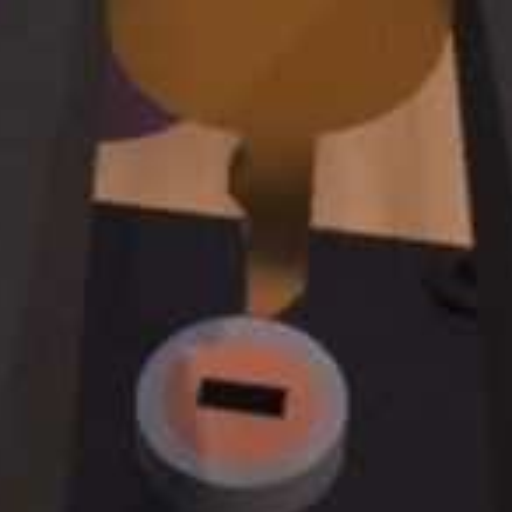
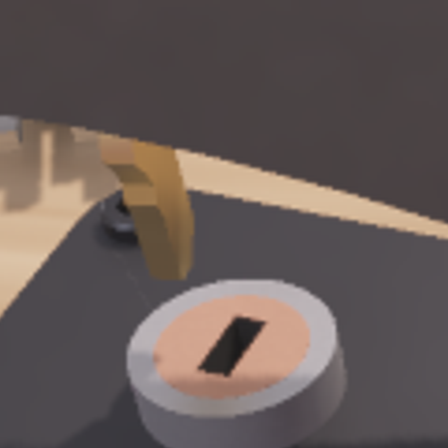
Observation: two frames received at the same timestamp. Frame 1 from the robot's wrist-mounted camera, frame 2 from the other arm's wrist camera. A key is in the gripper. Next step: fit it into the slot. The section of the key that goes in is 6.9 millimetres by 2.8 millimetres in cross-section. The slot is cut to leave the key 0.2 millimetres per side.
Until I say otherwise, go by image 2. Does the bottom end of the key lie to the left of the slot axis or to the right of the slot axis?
Left
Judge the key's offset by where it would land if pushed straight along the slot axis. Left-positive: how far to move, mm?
-3.2 mm
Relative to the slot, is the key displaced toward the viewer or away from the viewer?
Away from the viewer
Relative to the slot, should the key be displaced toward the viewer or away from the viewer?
Toward the viewer
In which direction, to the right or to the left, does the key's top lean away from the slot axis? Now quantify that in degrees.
1° left
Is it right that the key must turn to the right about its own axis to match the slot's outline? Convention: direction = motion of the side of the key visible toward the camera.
No
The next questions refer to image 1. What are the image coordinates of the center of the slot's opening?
(241, 397)
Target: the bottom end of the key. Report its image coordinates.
(260, 303)
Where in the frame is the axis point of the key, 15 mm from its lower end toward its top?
(269, 164)
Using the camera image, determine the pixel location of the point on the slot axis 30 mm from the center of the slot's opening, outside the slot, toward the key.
(249, 123)
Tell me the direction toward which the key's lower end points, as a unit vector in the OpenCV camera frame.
[-0.05, 0.83, 0.55]
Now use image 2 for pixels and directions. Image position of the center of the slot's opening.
(232, 346)
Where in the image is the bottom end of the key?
(171, 271)
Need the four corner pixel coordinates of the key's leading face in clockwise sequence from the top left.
(160, 262), (191, 265), (183, 280), (151, 278)
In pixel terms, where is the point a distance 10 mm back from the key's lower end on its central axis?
(143, 172)
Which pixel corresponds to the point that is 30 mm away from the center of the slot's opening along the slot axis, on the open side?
(157, 47)
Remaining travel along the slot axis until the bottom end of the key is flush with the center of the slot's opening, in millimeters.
6.4 mm
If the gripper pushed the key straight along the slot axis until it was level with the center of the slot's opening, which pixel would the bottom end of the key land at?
(187, 330)
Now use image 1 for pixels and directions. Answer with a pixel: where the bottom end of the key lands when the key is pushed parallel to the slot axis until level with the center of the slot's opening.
(259, 355)
